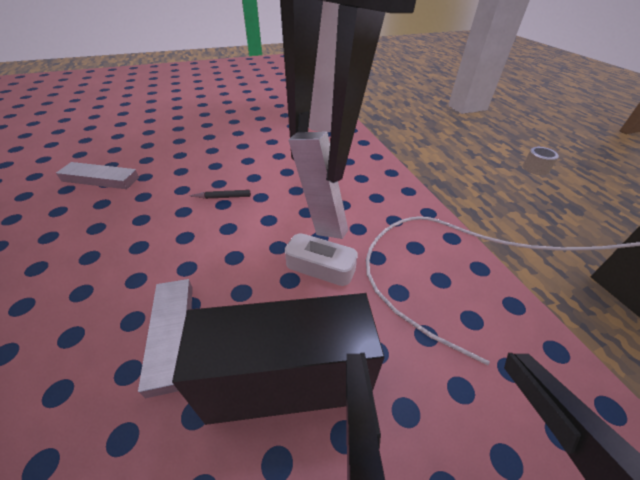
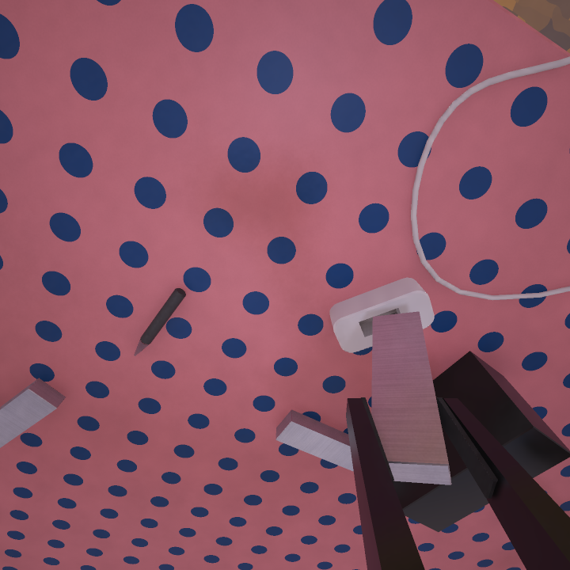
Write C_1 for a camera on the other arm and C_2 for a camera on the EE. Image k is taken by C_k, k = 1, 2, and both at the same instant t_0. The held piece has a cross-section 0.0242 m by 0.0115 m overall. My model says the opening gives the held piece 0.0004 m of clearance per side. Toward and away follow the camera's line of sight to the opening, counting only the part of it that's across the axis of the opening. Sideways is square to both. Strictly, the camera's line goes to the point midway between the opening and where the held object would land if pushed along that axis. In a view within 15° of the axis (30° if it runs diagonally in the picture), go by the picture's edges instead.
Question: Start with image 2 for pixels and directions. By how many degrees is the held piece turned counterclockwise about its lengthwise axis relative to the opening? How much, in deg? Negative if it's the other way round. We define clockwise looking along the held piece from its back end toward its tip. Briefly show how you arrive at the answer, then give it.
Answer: Across its tip, its midline runs from (375, 324) to (419, 319)
Matched to the opening, that would run from (375, 325) to (419, 317)
So it's rolled about 6° clockwise
Final answer: -6

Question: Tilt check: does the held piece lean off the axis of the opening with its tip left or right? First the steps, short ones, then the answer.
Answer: Tip at (396, 321)
50 mm back along its center line: (403, 394)
If it were straight, that would be at (435, 388)
The difference has a component of 31.6 px left
At about 2.47 px/mm, that's 31.6 / 2.47 = 12.8 mm
Its back end leans asin(12.8 / 50) = 15° that way, so its tip points right
Final answer: Right

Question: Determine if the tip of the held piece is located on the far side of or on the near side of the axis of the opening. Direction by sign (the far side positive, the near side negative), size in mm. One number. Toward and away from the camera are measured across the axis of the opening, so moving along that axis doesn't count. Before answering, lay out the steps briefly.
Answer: Image 2: tip at (396, 321), opening at (381, 322)
Image 1: tip at (332, 232), opening at (320, 249)
Let g be the gap along the axis, d the offset away from image 2's camera, and s the offset to the right in image 2
s ≈ 8.1 mm
In image 2 it looks 3.0 mm out along the axis: 0.6 g + 0.8 d - 0.03 s = 3.0
In image 1 it looks 13.4 mm out along the axis: 0.69 g - 0.7 d - 0.17 s = 13.4
Solving: g = 14.5 mm, d = -6.8 mm
Final answer: -6.8

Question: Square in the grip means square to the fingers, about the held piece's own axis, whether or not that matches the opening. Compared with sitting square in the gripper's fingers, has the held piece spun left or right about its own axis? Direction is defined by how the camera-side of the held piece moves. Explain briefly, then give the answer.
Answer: Across its tip, its midline runs from (375, 324) to (419, 319)
Square in the fingers, that would run from (375, 318) to (419, 325)
So it's rolled about 19° left
Final answer: Left
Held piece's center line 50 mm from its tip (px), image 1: (318, 179)
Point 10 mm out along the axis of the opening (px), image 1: (320, 240)
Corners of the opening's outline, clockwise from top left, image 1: (309, 240), (336, 248), (331, 258), (304, 249)
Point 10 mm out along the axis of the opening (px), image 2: (385, 332)
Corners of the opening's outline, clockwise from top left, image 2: (358, 322), (398, 307), (403, 323), (364, 337)
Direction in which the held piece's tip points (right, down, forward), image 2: [0.24, -0.52, 0.82]
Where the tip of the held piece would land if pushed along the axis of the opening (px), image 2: (389, 308)
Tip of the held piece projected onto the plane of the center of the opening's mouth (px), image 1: (331, 245)

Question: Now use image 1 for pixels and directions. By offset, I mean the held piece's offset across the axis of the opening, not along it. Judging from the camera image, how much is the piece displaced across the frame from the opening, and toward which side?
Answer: 9.3 mm toward the right

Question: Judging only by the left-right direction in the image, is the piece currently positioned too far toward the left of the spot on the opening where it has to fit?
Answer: No
